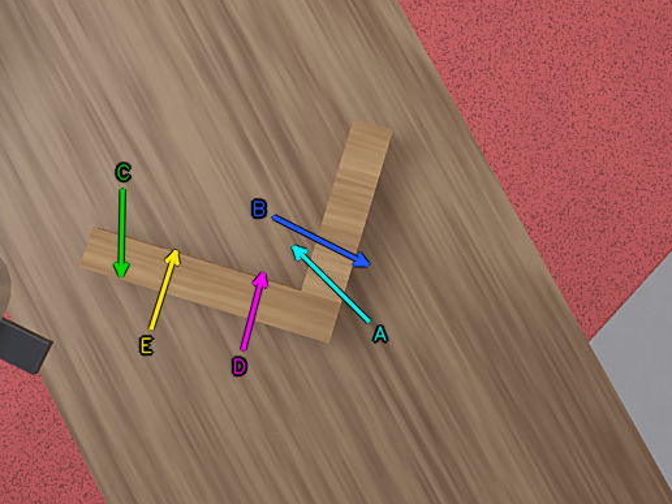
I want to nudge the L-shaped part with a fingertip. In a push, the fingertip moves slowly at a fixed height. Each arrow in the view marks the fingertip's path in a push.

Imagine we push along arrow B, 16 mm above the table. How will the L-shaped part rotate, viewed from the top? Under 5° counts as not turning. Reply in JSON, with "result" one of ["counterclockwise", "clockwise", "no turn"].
{"result": "clockwise"}

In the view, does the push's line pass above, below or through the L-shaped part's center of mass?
Above it

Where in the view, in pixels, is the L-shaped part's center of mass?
(268, 254)

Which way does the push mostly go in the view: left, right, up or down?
right
